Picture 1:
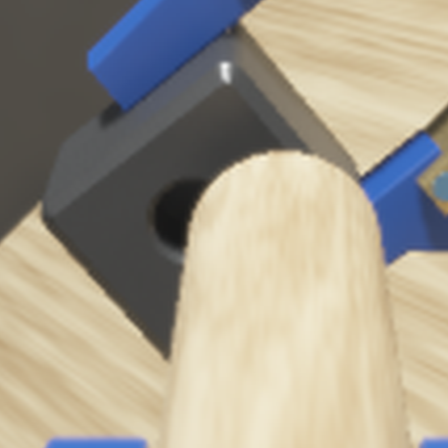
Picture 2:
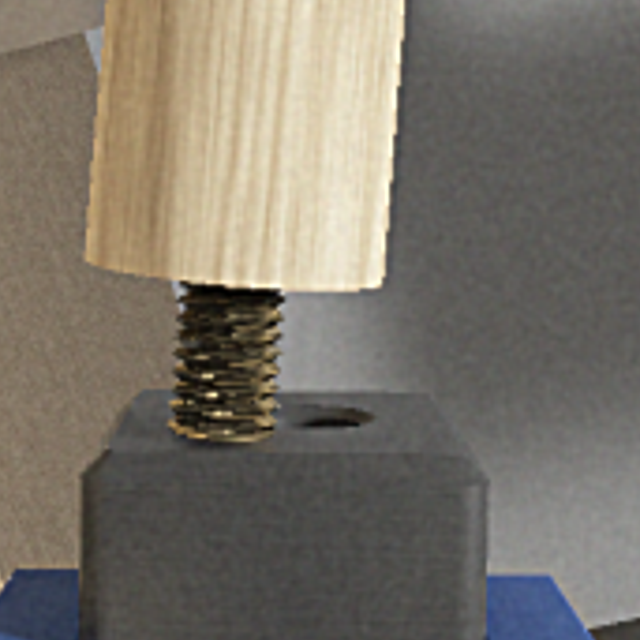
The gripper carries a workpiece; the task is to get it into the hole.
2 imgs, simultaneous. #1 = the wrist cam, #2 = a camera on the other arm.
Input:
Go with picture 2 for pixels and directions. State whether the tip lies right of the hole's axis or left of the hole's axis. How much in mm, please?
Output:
Left, 8.0 mm
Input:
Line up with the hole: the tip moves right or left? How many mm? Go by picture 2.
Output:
Right, 8.0 mm
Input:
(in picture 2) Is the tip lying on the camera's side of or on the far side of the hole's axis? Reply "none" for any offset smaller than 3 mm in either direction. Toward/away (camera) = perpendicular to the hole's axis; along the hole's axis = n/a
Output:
Camera's side
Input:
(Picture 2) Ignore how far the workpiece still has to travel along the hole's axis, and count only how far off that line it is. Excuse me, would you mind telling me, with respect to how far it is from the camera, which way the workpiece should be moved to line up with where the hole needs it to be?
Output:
Farther from the camera
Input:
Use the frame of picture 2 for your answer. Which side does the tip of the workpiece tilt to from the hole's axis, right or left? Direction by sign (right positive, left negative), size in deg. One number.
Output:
-4
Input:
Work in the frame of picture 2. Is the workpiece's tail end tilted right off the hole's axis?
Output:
Yes
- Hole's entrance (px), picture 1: (192, 221)
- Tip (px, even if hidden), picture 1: (284, 217)
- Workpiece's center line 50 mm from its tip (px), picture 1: (284, 331)
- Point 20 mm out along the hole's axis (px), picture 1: (188, 271)
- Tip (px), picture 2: (221, 431)
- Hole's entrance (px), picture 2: (306, 416)
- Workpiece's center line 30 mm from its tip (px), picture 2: (248, 97)
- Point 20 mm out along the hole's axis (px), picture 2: (309, 211)
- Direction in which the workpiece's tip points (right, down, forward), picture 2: [-0.08, 0.99, 0.11]
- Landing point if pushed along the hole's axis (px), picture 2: (220, 436)
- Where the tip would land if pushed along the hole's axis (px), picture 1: (284, 216)
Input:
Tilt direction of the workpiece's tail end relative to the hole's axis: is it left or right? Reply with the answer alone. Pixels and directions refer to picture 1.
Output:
Left
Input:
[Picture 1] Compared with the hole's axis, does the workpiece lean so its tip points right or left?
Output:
Right
